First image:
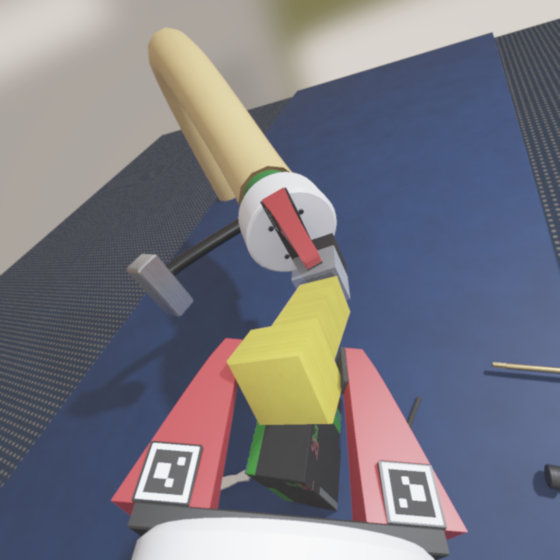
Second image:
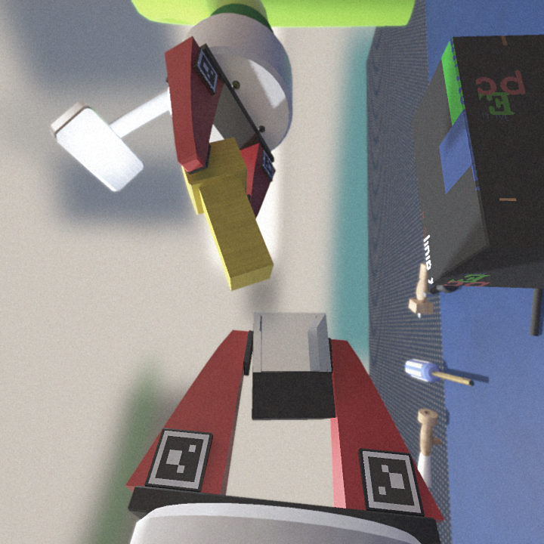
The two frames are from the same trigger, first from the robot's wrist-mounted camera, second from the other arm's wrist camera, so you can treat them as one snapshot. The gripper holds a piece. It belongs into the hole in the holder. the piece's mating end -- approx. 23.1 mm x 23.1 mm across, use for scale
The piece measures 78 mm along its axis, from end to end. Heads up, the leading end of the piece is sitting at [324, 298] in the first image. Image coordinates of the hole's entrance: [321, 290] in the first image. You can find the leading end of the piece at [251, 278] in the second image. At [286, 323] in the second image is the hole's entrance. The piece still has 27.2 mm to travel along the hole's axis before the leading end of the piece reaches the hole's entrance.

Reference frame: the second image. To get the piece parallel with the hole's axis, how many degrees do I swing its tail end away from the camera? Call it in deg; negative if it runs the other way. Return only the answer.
9
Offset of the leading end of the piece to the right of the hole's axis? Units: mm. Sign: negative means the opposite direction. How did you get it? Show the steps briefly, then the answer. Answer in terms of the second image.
Tip at [251, 278], hole at [286, 323]
Gap along the axis ≈ 27.2 mm
Pushed straight in, it lands at [250, 328]
Its miss has a component of 36.1 px to the left
Scale that way ≈ 2.07 px/mm
Offset = 36.1 / 2.07 = 17.4 mm
Answer: -17.4
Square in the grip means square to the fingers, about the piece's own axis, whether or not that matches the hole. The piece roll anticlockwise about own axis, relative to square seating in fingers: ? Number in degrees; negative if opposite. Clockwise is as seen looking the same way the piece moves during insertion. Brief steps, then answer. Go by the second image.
Across its tip, its midline runs from [230, 285] to [271, 271]
Square in the fingers, that would run from [233, 287] to [270, 269]
So it's rolled about 28° anticlockwise
Answer: 28
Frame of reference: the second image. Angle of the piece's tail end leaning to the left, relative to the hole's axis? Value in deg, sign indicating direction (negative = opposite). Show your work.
Tip at [251, 278]
50 mm back along its center line: [222, 200]
If it were straight, that would be at [253, 204]
The difference has a component of 28.8 px to the left
At about 1.69 px/mm, that's 28.8 / 1.69 = 17.0 mm
Its tail end leans asin(17.0 / 50) = 20° that way, so its tip points to the right
Answer: 20
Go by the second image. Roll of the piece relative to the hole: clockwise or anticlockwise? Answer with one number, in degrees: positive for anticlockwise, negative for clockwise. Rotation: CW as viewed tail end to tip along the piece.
1
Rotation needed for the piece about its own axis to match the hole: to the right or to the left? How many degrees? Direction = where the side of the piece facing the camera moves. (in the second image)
left, 1°
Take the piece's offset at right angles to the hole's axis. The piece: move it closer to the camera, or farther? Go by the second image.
Closer
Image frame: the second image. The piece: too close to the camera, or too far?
Too far
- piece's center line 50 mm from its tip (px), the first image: [299, 348]
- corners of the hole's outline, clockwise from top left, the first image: [298, 282], [331, 272], [343, 297], [311, 305]
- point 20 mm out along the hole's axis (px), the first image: [321, 311]
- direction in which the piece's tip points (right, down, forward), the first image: [0.35, -0.41, 0.84]
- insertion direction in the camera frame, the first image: [0.08, -0.66, 0.75]
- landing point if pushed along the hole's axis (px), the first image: [323, 268]
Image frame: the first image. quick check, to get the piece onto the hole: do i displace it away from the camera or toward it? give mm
away from the camera, 18.8 mm
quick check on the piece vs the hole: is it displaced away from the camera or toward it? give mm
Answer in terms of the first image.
toward the camera, 18.8 mm
